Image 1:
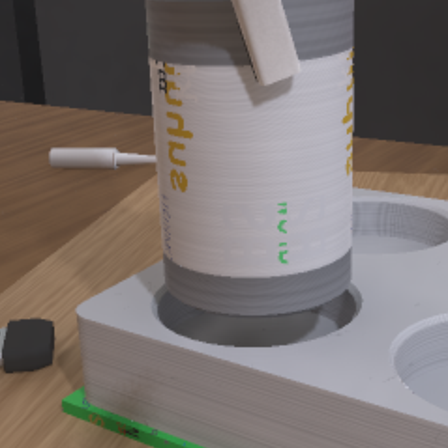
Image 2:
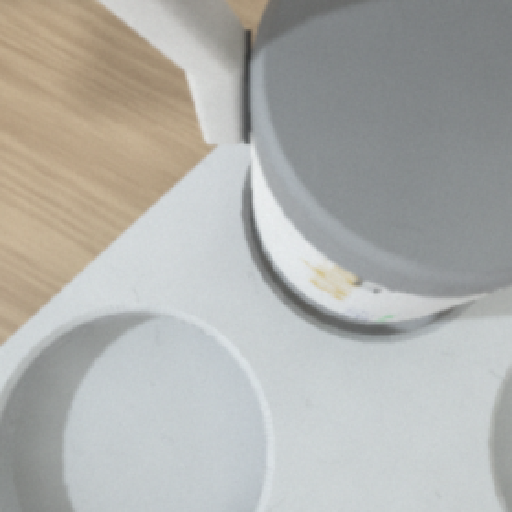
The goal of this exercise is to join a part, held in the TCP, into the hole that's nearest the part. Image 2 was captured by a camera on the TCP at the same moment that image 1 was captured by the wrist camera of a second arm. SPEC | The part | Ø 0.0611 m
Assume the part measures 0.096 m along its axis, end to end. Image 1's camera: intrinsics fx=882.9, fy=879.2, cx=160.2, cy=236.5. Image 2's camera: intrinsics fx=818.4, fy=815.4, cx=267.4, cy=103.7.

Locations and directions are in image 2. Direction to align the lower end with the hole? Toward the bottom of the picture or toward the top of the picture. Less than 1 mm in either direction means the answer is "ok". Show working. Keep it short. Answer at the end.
Lower end at x=372, y=202, hole at x=374, y=205
Gap along the axis ≈ 7.0 mm
Pushed straight in, it lands at x=368, y=207
Its miss has a component of 2.1 px toward the bottom of the picture
Scale that way ≈ 3.72 px/mm
Offset = 2.1 / 3.72 = 0.6 mm
Final answer: ok

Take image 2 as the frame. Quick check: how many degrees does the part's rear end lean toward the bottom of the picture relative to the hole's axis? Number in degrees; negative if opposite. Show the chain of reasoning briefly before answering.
Lower end at x=372, y=202
50 mm back along its center line: x=405, y=152
If it were straight, that would be at x=405, y=152
The difference has a component of 0.2 px toward the bottom of the picture
At about 4.87 px/mm, that's 0.2 / 4.87 = 0.0 mm
Its rear end leans asin(0.0 / 50) = 0° that way
Final answer: 0
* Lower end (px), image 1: x=257, y=281
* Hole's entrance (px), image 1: x=255, y=298
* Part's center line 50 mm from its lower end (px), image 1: x=252, y=134
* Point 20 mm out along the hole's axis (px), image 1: x=253, y=243
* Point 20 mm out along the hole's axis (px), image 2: x=385, y=189
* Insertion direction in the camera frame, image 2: [-0.01, 0.31, 0.95]
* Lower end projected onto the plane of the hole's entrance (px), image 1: x=257, y=300

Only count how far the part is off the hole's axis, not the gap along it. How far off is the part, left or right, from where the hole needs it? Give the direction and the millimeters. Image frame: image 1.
0.8 mm right

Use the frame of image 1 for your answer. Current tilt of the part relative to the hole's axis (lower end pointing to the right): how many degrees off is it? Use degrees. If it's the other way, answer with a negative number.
0
